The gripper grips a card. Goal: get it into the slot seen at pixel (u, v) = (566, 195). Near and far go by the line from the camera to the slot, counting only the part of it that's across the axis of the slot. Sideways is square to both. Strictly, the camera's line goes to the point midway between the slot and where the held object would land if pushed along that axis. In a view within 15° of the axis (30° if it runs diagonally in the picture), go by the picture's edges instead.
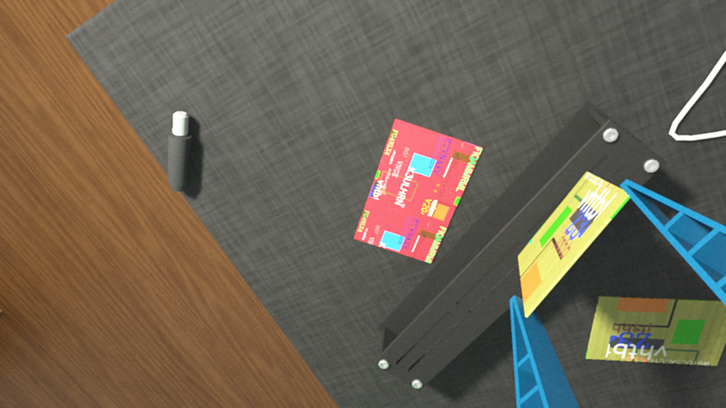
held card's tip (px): (551,215)
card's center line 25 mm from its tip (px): (557,224)
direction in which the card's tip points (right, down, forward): [0.27, -0.15, 0.95]
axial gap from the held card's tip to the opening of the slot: 14 mm
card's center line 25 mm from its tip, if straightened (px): (564,240)
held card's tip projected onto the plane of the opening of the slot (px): (546,203)
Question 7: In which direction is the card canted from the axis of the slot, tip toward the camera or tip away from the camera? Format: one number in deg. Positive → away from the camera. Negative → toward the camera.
20
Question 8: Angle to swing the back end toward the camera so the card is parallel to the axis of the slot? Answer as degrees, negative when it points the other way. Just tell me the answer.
-20
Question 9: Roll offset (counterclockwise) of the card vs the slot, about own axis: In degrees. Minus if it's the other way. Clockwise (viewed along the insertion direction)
3
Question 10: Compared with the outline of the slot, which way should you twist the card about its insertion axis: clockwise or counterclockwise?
Twist it clockwise.
